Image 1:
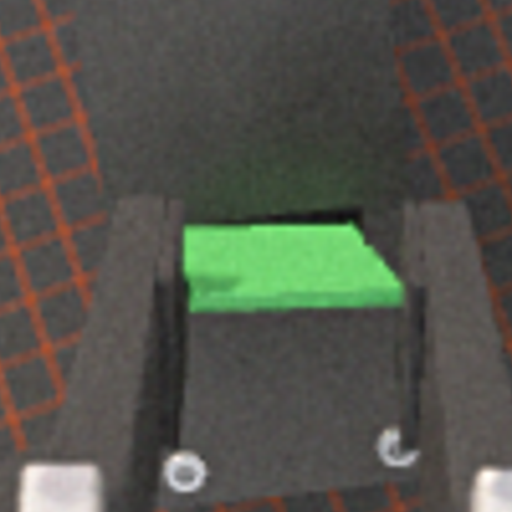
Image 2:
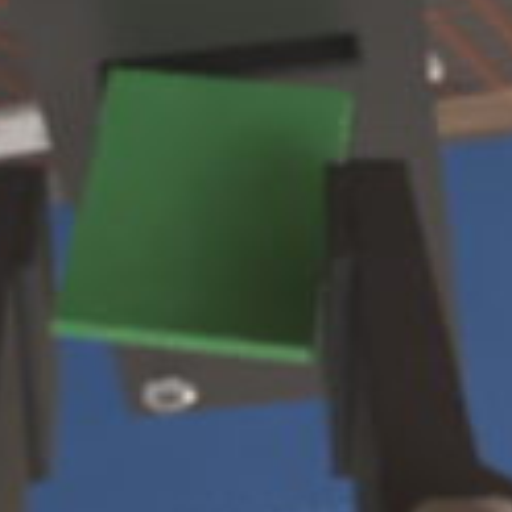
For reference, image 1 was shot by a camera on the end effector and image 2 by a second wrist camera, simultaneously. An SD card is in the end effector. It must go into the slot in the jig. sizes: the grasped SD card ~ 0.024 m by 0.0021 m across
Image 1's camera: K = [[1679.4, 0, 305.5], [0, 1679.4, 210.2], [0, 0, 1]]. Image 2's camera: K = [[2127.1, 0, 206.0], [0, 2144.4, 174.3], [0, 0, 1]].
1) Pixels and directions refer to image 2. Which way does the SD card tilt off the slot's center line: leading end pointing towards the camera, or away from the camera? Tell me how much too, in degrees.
towards, 2°

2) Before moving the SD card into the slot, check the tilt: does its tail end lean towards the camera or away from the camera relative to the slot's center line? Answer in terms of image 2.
away

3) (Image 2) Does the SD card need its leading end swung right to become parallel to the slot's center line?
no

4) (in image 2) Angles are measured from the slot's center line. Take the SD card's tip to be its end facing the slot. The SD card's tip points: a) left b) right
b

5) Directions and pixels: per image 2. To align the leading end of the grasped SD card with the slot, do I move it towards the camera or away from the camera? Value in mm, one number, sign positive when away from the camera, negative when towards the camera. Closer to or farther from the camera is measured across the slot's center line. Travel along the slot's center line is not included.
-0.9

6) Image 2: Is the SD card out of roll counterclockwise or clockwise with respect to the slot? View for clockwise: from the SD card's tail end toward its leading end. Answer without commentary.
clockwise
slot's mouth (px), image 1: (262, 236)
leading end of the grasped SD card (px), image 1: (260, 233)
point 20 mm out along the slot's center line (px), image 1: (258, 280)
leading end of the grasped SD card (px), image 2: (229, 86)
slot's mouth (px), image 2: (228, 65)
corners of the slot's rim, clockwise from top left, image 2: (97, 66), (354, 36), (358, 65), (105, 94)
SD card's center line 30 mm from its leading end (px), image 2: (183, 324)
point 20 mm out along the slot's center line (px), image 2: (230, 214)
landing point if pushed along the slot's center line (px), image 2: (229, 72)
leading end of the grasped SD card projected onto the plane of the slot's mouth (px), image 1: (261, 229)

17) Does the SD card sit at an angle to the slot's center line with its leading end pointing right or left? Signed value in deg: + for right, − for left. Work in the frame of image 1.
-9

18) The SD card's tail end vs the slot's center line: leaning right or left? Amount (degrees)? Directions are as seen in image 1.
right, 9°
